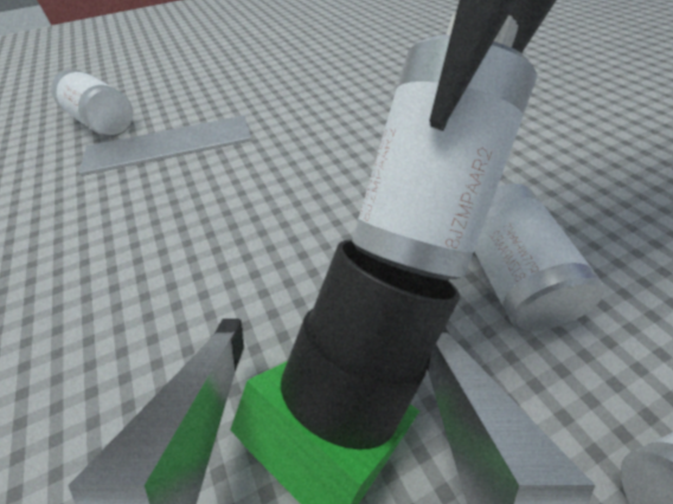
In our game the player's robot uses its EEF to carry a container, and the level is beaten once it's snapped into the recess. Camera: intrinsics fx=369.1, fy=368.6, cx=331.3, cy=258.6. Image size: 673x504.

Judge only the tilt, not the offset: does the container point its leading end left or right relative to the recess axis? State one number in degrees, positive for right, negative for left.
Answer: 6

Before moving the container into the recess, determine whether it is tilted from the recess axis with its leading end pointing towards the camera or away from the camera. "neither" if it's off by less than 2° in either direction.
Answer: Towards

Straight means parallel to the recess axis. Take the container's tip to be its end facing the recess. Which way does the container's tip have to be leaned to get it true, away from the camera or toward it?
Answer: Away

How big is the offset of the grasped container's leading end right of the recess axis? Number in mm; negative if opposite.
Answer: 1

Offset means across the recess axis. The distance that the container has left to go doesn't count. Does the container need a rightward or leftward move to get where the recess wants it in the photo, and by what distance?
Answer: Leftward, 1 mm

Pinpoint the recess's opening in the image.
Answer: (398, 267)

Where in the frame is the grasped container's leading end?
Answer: (405, 260)

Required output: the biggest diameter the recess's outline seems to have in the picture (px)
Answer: 123

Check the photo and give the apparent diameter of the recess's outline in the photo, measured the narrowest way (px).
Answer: 33

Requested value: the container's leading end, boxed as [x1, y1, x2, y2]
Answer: [356, 244, 457, 279]

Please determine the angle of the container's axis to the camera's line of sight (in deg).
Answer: 81

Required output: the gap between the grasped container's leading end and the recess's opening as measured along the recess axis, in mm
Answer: 3

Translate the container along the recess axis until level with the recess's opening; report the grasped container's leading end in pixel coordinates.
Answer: (402, 268)
